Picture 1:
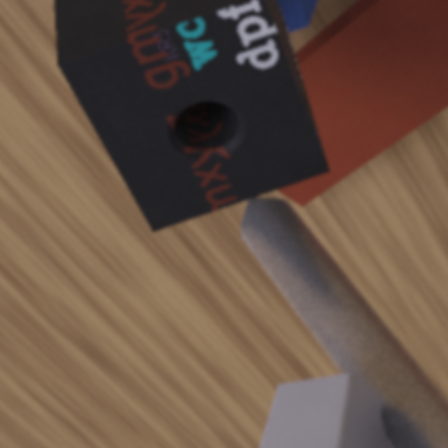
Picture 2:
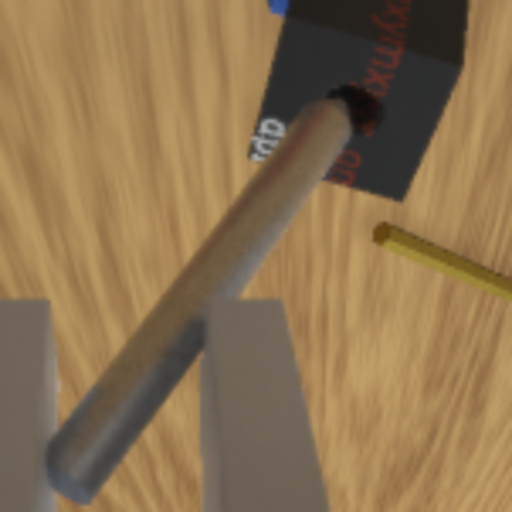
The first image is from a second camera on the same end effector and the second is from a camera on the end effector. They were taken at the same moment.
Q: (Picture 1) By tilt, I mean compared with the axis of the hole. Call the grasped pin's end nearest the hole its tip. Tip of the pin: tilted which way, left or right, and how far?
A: 16° to the left
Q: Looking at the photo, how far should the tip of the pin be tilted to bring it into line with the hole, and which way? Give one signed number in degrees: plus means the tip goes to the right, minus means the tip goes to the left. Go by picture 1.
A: 16°
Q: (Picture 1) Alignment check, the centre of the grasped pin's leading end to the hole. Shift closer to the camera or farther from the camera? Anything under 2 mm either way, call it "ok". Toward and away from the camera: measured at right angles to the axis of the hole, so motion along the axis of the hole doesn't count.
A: Closer
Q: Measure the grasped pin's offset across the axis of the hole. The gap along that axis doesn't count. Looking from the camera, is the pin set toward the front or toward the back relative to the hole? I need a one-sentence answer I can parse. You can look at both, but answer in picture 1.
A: It is set toward the back.
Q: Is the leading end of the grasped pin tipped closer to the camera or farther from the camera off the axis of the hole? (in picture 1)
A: Farther
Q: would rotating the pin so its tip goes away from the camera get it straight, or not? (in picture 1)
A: no
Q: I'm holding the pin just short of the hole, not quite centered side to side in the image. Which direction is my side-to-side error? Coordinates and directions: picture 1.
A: Rightward.
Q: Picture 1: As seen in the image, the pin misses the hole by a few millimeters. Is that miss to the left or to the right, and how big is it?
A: To the right, 3.3 mm
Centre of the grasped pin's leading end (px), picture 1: [253, 204]
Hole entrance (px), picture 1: [207, 130]
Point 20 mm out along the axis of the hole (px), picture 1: [231, 255]
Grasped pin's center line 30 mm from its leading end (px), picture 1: [381, 370]
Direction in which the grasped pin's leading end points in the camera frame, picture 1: [-0.53, -0.52, 0.67]
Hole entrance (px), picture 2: [351, 109]
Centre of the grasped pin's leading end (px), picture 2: [340, 103]
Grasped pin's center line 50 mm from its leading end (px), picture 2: [99, 433]
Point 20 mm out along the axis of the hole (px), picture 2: [324, 232]
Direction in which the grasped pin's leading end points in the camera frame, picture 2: [0.55, -0.62, 0.56]
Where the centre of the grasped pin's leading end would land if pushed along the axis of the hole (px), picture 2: [348, 66]
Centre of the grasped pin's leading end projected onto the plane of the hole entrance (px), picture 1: [244, 167]
